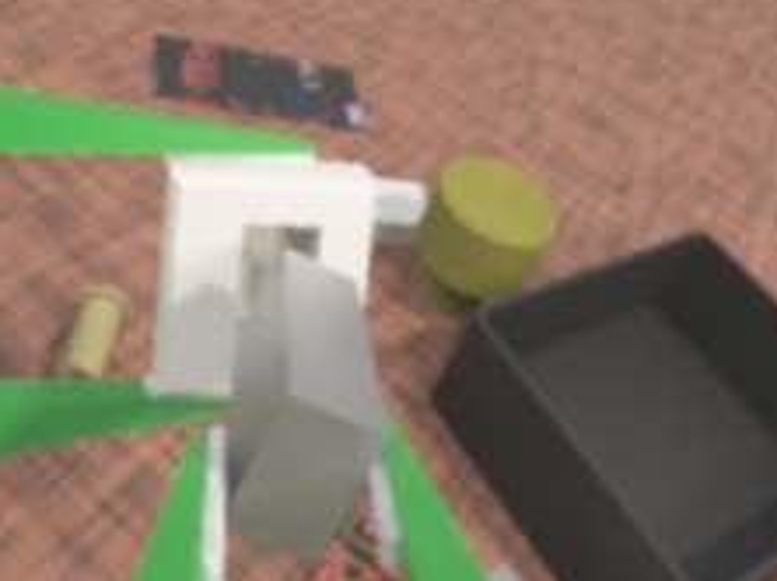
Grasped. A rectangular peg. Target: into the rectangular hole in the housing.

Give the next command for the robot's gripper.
Tilt the rectangular peg's rear end 6° right, pivoting on its leading end. Twist it 22° counterclockwise, as seen from its rear end. Shift the rectangular peg 1 mm left and 3 mm towards the camera. Then guide it straight in.
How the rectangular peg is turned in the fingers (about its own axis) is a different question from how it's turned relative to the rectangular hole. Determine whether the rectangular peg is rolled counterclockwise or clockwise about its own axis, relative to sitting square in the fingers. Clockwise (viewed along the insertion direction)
Clockwise
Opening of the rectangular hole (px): [278, 276]
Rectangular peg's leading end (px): [295, 311]
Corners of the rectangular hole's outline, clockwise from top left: [243, 222], [322, 226], [312, 330], [234, 328]
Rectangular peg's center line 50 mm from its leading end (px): [302, 447]
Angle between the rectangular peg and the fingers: 1°
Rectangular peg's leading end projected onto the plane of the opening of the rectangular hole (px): [289, 288]
